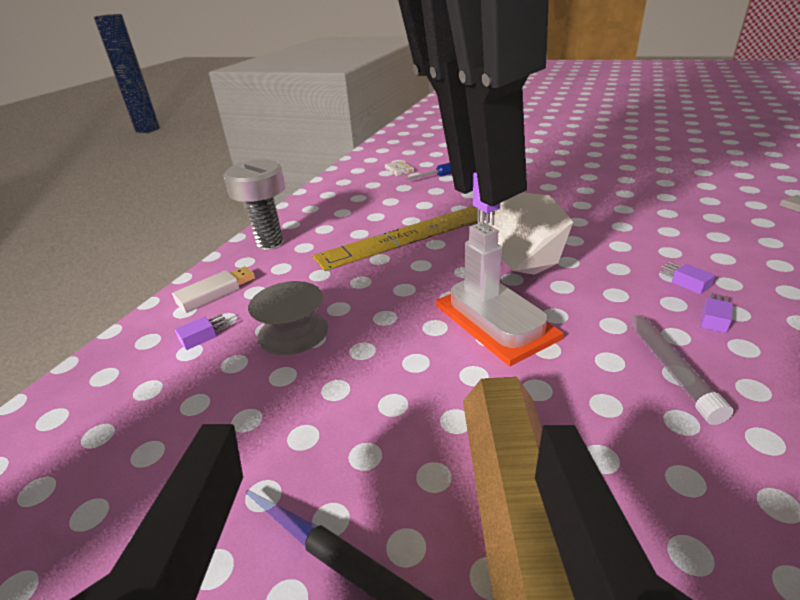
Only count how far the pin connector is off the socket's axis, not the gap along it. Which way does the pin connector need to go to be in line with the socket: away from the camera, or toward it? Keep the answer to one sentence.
It needs to go toward the camera.
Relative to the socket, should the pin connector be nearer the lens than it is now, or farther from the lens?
Nearer
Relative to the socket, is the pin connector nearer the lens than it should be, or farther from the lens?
Farther
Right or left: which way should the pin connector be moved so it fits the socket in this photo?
left
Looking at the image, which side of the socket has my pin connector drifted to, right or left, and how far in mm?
Right, 0.8 mm
